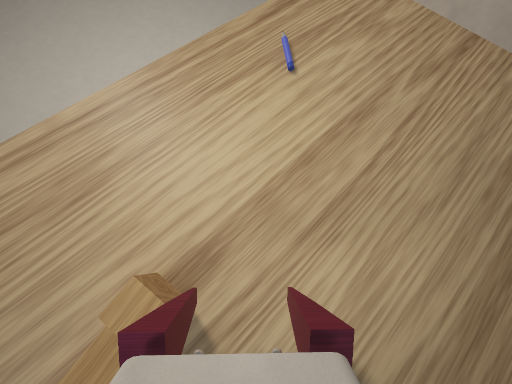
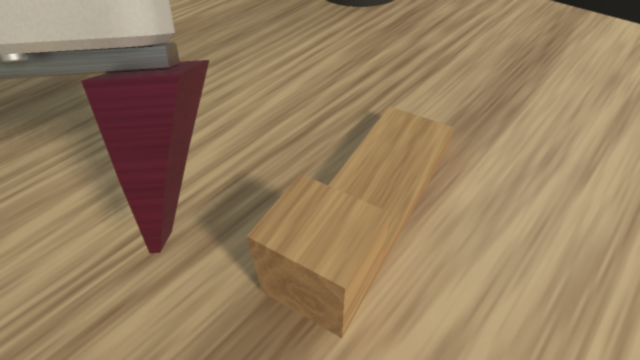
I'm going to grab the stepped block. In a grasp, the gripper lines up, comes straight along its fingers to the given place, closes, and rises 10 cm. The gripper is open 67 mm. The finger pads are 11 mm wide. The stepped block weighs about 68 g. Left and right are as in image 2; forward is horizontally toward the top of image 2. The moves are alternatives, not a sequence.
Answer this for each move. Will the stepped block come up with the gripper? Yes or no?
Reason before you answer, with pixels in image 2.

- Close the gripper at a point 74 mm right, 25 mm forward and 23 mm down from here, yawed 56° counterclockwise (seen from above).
Open fingertips: (245, 299) and (336, 172)
Their height above the table: 35 mm
Way in: clear.
The fingers overlap it by 11 mm from their tips.
Width at the pads: 35 mm
Once gripped, the pads press on it head-on.
Weight: about 68 g
Center of mass: (355, 213)
The pads can hold that.
Answer: Yes

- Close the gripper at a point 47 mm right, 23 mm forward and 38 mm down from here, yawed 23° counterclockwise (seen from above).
Open fingertips: (149, 289) and (304, 222)
Their height above the table: 20 mm
Way in: a finger hits the stepped block at (299, 176).
Answer: No

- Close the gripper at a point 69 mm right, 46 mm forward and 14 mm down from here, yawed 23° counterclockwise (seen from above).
Open fingertips: (203, 203) and (354, 146)
Their height above the table: 44 mm
Way in: clear.
Between the pads: nothing. They close 3 mm short of it.
Answer: No

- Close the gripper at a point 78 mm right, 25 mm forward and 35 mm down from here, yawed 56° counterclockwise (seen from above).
Open fingertips: (261, 316) and (344, 191)
Their height above the table: 22 mm
Way in: clear.
The fingers overlap it by 24 mm from their tips.
Width at the pads: 35 mm
Once gripped, the pads press on it head-on.
Weight: about 68 g
Center of mass: (355, 213)
The pads can hold that.
Answer: Yes

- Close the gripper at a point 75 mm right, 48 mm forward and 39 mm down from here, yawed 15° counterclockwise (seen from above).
Open fingertips: (229, 229) and (369, 189)
Their height above the table: 19 mm
Way in: clear.
The fingers overlap it by 9 mm from their tips.
They only catch its edge, so the first finger pushes it aside.
Answer: No

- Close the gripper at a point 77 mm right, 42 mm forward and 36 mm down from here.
Open fingertips: (230, 220) and (382, 208)
Their height above the table: 22 mm
Way in: clear.
The fingers overlap it by 20 mm from their tips.
They meet a corner or a slope.
That's too steep for friction to hold.
Answer: No

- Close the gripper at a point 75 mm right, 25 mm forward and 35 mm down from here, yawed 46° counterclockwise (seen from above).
Open fingertips: (239, 305) and (347, 195)
Their height above the table: 22 mm
Way in: clear.
The fingers overlap it by 23 mm from their tips.
Width at the pads: 37 mm
Once gripped, the pads press on it head-on.
Weight: about 68 g
Center of mass: (355, 213)
The pads can hold that.
Answer: Yes

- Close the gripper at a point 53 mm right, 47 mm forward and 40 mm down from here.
Open fingertips: (180, 217) and (328, 206)
Their height above the table: 18 mm
Way in: clear.
The fingers overlap it by 8 mm from their tips.
They only catch its edge, so the first finger pushes it aside.
Answer: No
